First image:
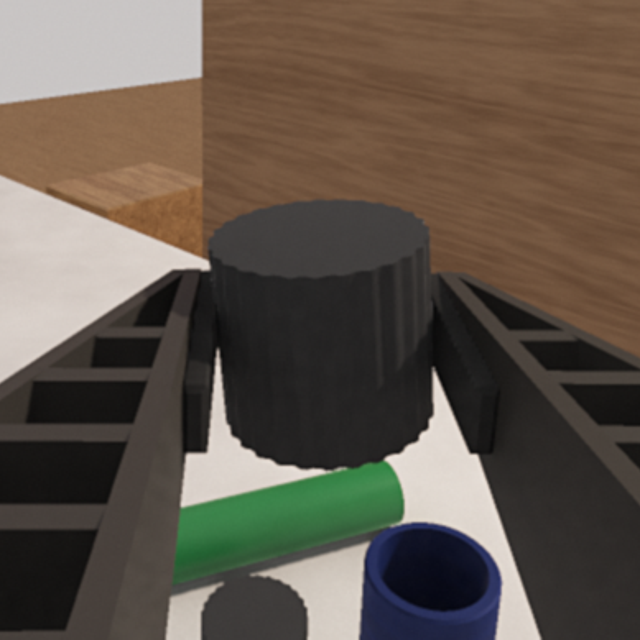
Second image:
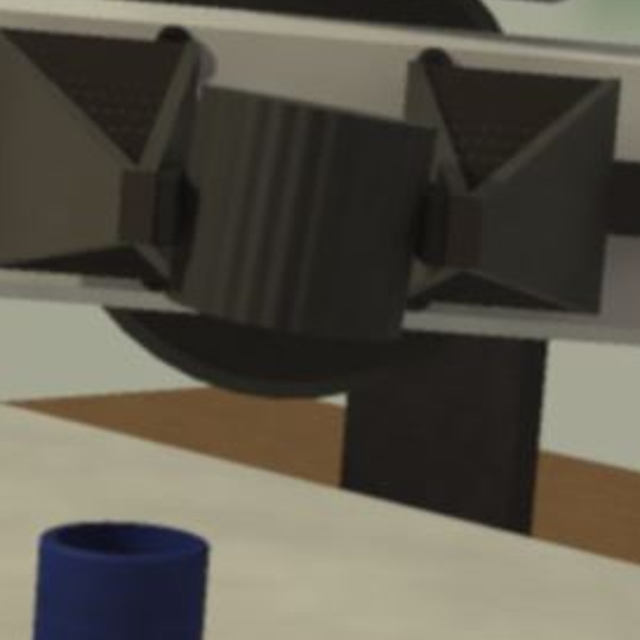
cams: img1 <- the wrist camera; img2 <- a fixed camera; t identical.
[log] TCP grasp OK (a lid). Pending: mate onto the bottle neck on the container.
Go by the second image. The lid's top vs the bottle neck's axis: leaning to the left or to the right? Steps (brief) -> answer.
Lower end at [283, 316]
10 mm back along its center line: [301, 210]
If it were straight, that would be at [291, 209]
The difference has a component of 10.6 px to the right
At about 10.73 px/mm, that's 10.6 / 10.73 = 1.0 mm
Its top leans asin(1.0 / 10) = 6° that way, so its lower end points to the left
Answer: Right

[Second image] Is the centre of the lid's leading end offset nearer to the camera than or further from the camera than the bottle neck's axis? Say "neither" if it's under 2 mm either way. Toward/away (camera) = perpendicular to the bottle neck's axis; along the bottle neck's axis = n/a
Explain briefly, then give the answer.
The second image: lower end at [283, 316], bottle neck at [125, 539]
The first image: lower end at [328, 405], bottle neck at [432, 567]
Let g be the gap along the axis, d the offset away from the second image's camera, and s the offset to the right in the second image
s ≈ 13.2 mm
In the second image it looks 21.5 mm out along the axis: 0.98 g + 0.22 d - 0.01 s = 21.5
In the first image it looks 13.7 mm out along the axis: 0.75 g - 0.63 d - 0.19 s = 13.7
Solving: g = 22.0 mm, d = 0.4 mm
Answer: neither

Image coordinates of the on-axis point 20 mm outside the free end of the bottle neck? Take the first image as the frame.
[446, 417]

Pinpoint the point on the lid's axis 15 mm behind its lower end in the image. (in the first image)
[320, 277]

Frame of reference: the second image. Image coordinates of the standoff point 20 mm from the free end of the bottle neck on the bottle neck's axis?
[139, 328]

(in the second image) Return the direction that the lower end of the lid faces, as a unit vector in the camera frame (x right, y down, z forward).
[-0.18, 0.98, 0.11]

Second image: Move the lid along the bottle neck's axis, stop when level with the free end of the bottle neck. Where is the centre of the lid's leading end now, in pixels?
[265, 546]

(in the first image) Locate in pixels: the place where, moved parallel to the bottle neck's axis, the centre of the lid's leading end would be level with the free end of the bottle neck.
[320, 573]

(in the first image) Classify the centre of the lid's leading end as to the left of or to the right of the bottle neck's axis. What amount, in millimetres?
Left, 12.8 mm

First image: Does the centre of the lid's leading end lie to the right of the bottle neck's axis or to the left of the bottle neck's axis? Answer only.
Left
